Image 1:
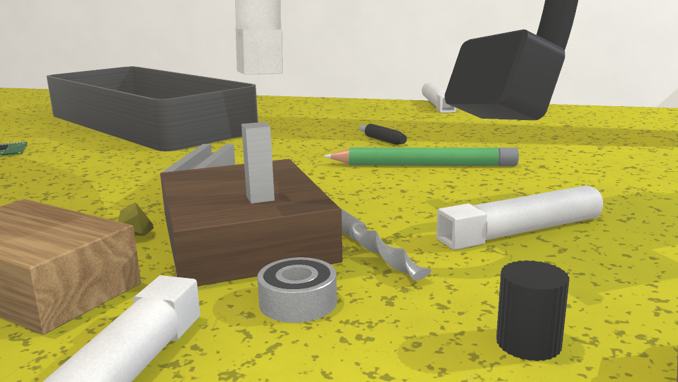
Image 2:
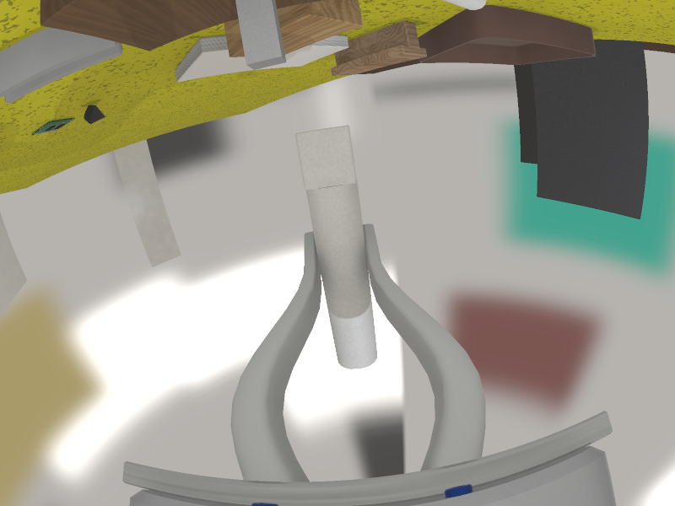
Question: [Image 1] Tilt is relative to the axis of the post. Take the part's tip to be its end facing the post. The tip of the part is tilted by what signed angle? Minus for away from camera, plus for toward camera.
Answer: +2°
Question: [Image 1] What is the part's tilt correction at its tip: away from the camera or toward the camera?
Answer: The tip needs 2° away from the camera.
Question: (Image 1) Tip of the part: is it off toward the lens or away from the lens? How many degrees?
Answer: Toward the lens, 2°
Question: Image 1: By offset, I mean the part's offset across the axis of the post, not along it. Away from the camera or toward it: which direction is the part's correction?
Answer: Away from the camera.
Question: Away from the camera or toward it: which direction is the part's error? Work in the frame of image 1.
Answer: Toward the camera.
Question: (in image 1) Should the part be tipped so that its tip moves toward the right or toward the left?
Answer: Its tip should move toward the right.
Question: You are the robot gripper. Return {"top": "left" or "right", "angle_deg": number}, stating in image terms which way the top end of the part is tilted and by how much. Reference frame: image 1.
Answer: {"top": "right", "angle_deg": 2}
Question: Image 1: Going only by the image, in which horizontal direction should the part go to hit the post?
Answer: Leftward
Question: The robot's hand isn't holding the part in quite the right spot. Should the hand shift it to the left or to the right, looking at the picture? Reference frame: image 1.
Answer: It should shift it to the left.
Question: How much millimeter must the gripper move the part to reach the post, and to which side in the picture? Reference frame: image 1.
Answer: 2.9 mm to the left
